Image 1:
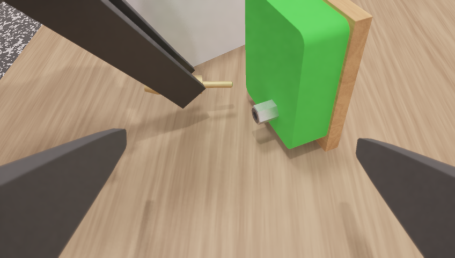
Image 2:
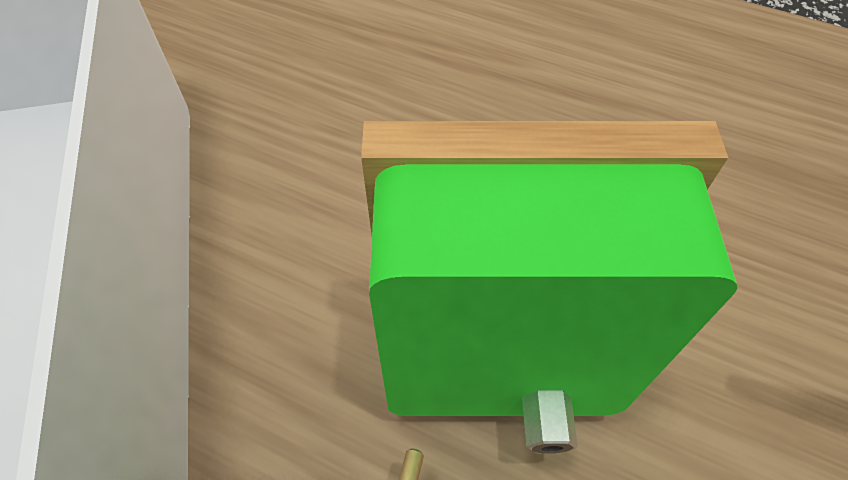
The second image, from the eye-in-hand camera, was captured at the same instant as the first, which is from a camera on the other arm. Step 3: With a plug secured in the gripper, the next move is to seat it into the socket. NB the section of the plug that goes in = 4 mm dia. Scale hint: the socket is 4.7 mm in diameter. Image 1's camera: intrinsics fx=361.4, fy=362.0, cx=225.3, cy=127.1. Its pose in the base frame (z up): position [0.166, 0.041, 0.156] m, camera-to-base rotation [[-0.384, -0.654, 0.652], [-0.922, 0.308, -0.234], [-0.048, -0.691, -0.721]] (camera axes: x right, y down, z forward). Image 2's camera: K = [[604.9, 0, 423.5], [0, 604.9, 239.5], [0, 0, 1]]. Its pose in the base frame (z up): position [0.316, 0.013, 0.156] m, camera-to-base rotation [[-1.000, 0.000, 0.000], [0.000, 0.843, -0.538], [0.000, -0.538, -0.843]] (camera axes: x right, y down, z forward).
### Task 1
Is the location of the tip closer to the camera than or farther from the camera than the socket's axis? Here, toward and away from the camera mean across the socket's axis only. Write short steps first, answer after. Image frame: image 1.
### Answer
Image 1: tip at (232, 84), socket at (255, 115)
Image 2: tip at (415, 451), socket at (552, 448)
Let g be the gap along the axis, d the offset away from image 1's camera, and s the offset downward in image 1
s ≈ -20.3 mm
In image 1 it looks 6.9 mm out along the axis: 0.95 g + 0.32 d + 0.02 s = 6.9
In image 2 it looks -29.0 mm across the axis (right is positive): -0.84 d + 0.54 s = -29.0
Solving: g = 0.5 mm, d = 21.5 mm
So: farther
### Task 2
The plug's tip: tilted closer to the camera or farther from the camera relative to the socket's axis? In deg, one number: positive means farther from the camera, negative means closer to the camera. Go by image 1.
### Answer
-4
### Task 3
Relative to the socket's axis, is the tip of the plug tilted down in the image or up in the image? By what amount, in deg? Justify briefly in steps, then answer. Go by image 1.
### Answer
Tip at (232, 84)
30 mm back along its center line: (180, 84)
If it were straight, that would be at (183, 99)
The difference has a component of 14.8 px up in the image
At about 1.78 px/mm, that's 14.8 / 1.78 = 8.3 mm
Its tail end leans asin(8.3 / 30) = 16° that way, so its tip points down in the image
So: down, 16°
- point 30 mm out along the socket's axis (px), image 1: (202, 133)
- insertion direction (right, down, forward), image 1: [0.92, -0.31, 0.23]
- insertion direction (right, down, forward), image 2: [0.00, -0.84, 0.54]
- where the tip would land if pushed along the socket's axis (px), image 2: (415, 448)
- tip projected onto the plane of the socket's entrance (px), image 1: (233, 84)
